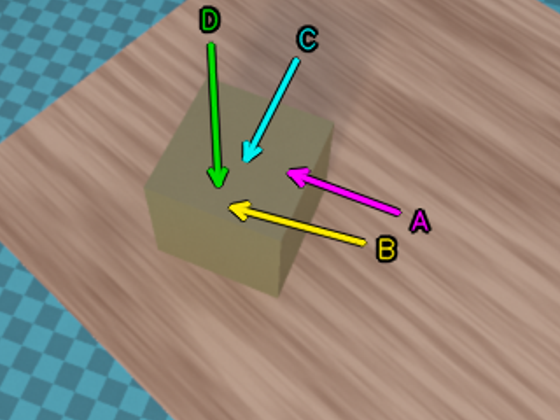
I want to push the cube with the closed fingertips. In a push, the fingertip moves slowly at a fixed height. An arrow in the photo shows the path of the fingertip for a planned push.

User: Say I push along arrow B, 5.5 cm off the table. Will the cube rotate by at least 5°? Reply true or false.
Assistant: true
